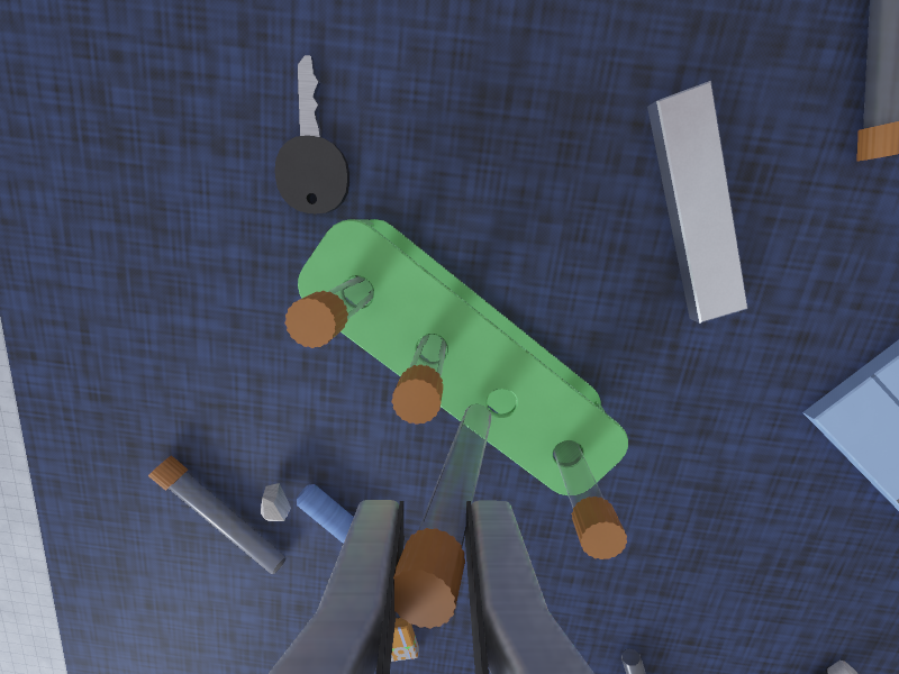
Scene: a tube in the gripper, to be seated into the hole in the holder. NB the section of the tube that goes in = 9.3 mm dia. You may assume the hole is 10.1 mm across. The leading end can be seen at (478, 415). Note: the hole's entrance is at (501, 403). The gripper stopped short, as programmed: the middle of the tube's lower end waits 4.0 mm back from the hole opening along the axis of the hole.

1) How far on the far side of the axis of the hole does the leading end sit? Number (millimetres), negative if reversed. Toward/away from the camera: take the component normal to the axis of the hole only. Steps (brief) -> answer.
Leading end at (478, 415), hole at (501, 403)
Gap along the axis ≈ 4.0 mm
Pushed straight in, it lands at (477, 410)
Its miss has a component of 5.2 px further from the camera
Scale that way ≈ 2.7 px/mm
Offset = 5.2 / 2.7 = 1.9 mm
Final answer: +1.9
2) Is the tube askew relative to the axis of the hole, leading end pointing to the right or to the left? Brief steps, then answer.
Leading end at (478, 415)
50 mm back along its center line: (448, 511)
If it were straight, that would be at (482, 521)
The difference has a component of 32.4 px to the left
At about 4.61 px/mm, that's 32.4 / 4.61 = 7.0 mm
Its back end leans asin(7.0 / 50) = 8° that way, so its leading end points to the right
Final answer: right
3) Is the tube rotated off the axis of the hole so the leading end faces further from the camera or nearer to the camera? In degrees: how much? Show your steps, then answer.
Leading end at (478, 415)
50 mm back along its center line: (448, 511)
If it were straight, that would be at (482, 521)
The difference has a component of 10.7 px nearer to the camera
At about 3.92 px/mm, that's 10.7 / 3.92 = 2.7 mm
Its back end leans asin(2.7 / 50) = 3° that way, so its leading end points further from the camera
Final answer: 3 degrees further
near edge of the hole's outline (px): (500, 389)
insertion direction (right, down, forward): [0.05, -0.27, 0.96]
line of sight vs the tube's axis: 25 degrees
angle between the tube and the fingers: 13 degrees
